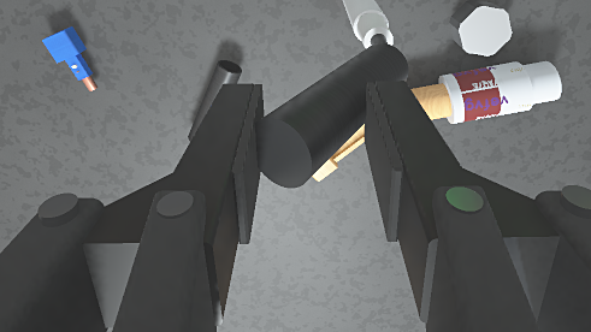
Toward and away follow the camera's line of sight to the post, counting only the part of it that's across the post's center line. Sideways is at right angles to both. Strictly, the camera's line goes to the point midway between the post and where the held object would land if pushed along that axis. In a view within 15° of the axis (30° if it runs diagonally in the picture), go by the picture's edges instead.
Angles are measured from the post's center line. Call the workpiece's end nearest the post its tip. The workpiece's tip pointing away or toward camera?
away
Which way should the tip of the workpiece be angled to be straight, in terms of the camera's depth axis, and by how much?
Toward the camera, 16.5°
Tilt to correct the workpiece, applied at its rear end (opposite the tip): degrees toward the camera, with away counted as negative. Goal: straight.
-16.5°
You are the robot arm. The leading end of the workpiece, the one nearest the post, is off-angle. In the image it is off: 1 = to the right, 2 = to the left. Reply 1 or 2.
1
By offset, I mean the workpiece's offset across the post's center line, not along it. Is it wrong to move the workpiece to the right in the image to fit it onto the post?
No
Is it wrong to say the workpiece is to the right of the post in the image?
Yes
